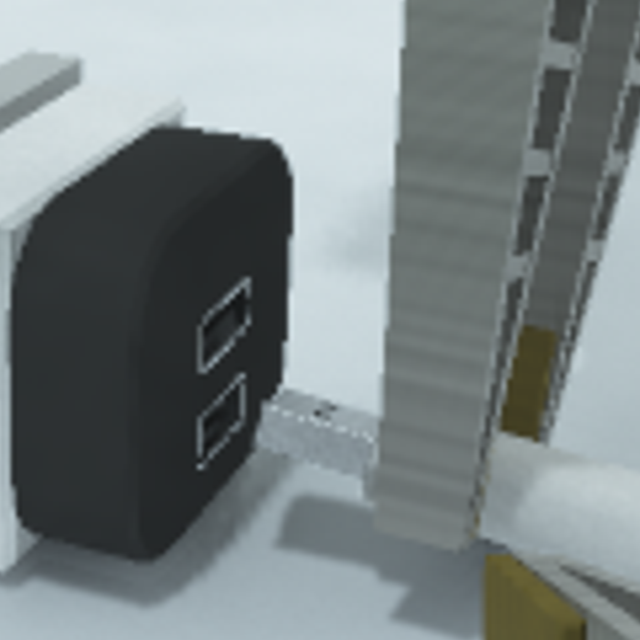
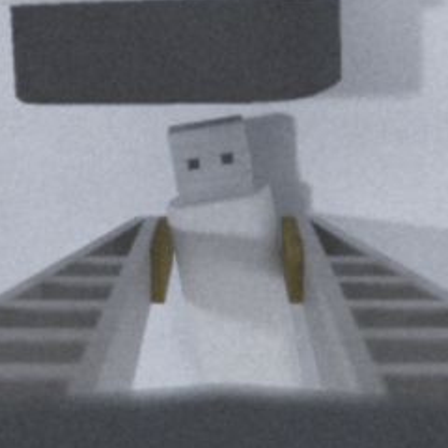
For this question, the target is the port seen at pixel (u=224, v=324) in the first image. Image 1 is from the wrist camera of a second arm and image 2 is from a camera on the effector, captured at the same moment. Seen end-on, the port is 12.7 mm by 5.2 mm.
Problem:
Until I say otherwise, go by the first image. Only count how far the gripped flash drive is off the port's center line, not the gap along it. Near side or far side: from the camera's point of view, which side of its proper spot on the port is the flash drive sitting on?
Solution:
Far side
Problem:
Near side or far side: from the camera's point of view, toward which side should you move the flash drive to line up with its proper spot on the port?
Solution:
Near side
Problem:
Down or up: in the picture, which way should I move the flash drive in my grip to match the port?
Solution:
up
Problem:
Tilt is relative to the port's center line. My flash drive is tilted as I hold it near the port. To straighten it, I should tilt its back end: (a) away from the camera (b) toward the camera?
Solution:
b
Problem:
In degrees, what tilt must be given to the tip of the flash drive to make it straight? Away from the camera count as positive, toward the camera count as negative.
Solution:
+9°
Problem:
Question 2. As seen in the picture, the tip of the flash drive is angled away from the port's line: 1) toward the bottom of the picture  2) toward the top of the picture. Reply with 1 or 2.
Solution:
2
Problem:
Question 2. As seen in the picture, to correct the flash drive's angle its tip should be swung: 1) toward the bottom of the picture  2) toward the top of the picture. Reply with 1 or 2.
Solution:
1
